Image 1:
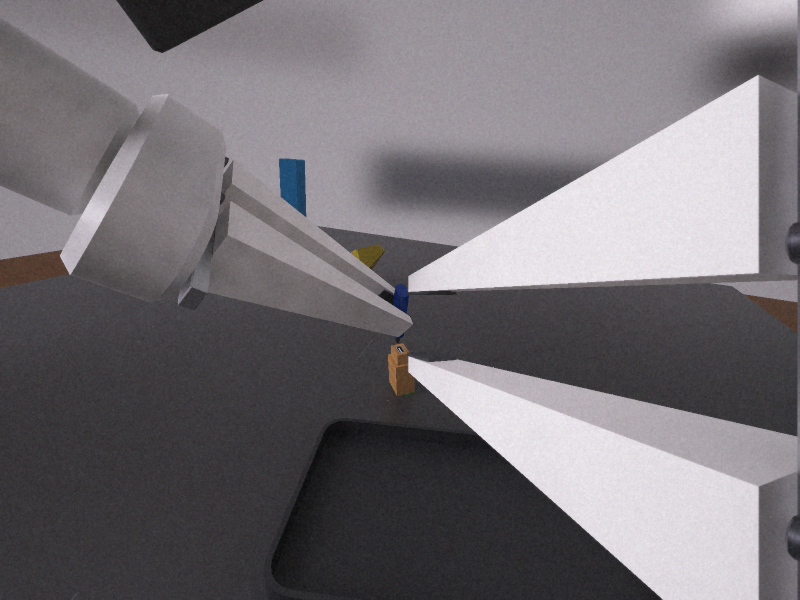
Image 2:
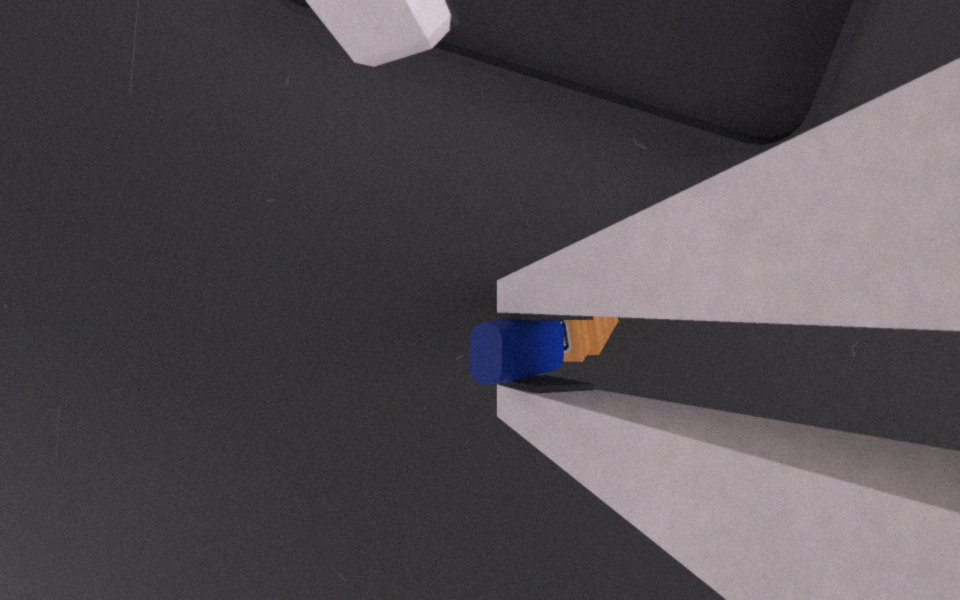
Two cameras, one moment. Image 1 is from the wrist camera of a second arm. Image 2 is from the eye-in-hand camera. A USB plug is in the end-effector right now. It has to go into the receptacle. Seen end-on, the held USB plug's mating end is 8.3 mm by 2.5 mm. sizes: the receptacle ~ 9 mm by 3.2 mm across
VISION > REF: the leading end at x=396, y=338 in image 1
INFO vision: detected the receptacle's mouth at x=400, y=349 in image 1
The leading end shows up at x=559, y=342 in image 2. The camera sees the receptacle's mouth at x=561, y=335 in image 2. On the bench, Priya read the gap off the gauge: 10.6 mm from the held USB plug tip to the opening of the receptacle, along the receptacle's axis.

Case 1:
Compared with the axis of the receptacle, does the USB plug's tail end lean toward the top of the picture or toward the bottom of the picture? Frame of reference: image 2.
Up

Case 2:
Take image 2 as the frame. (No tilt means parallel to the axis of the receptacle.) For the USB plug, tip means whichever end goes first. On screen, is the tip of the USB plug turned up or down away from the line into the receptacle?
down

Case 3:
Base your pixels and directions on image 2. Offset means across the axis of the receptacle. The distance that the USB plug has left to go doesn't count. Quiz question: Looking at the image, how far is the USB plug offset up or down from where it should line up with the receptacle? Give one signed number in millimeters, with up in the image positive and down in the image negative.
+3.3 mm

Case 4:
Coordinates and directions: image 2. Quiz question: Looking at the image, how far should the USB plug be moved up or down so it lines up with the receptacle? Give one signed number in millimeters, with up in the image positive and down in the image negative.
-3.3 mm
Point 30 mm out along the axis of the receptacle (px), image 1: x=398, y=310
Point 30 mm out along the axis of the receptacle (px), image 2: x=523, y=388
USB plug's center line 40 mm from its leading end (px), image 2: x=494, y=352
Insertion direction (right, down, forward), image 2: [0.38, -0.37, 0.85]
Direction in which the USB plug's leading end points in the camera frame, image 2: [0.42, 0.00, 0.91]
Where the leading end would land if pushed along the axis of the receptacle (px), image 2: x=571, y=325
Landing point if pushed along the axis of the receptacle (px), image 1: x=397, y=351
